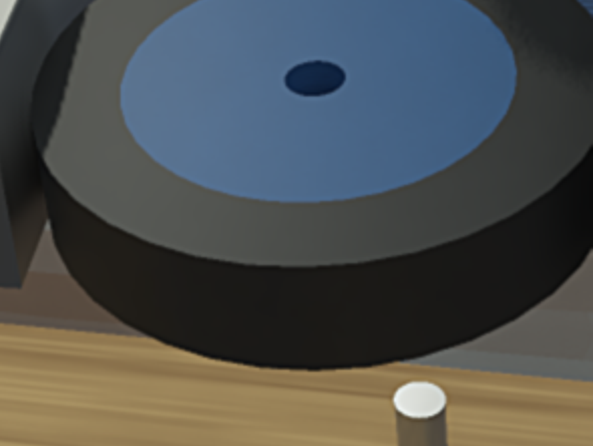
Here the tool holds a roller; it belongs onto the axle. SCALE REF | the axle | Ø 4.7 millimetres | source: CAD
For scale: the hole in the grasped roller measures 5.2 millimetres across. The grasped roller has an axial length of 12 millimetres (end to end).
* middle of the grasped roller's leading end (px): (324, 185)
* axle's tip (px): (419, 399)
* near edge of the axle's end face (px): (421, 417)
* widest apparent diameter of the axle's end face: 51 px
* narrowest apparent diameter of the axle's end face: 35 px
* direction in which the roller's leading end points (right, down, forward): [0.16, 0.81, 0.57]
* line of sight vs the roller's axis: 51 degrees
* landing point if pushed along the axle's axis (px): (342, 391)
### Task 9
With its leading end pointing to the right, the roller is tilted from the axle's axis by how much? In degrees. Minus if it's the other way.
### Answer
0
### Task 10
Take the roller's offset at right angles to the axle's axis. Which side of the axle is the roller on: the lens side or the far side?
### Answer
the far side
